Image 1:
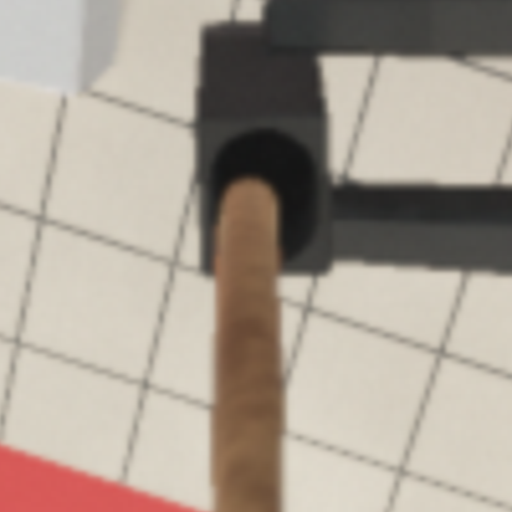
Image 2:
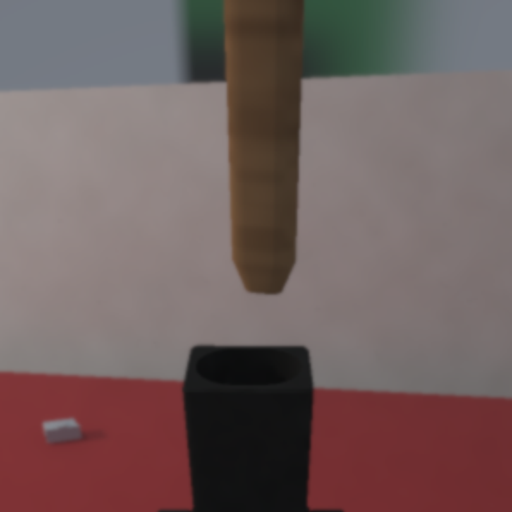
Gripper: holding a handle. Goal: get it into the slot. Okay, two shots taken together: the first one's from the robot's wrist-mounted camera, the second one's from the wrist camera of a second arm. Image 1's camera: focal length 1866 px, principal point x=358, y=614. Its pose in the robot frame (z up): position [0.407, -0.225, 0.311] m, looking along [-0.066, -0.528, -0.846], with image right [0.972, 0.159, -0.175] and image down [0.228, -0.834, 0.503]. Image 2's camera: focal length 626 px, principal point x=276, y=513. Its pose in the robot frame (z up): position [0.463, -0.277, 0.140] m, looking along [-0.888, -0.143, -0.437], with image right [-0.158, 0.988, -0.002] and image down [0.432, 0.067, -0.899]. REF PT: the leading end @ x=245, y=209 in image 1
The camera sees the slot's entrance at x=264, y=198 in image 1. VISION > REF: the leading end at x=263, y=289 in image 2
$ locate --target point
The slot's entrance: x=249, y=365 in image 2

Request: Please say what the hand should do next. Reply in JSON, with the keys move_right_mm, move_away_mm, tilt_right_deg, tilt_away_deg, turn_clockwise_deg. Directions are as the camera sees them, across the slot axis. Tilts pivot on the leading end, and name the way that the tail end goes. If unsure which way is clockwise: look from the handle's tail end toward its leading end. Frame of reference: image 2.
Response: {"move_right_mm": -2.2, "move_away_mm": -1.9, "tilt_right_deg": 0, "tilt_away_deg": 0, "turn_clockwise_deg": -15}
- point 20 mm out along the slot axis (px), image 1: x=266, y=260
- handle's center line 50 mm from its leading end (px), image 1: x=247, y=405
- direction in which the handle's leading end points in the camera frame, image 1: [-0.05, -0.50, 0.87]
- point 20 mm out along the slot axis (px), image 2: x=246, y=217
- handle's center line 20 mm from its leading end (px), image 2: x=263, y=117
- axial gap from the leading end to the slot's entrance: 10.3 mm
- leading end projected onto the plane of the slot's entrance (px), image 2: x=263, y=359
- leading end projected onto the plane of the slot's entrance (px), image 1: x=245, y=179
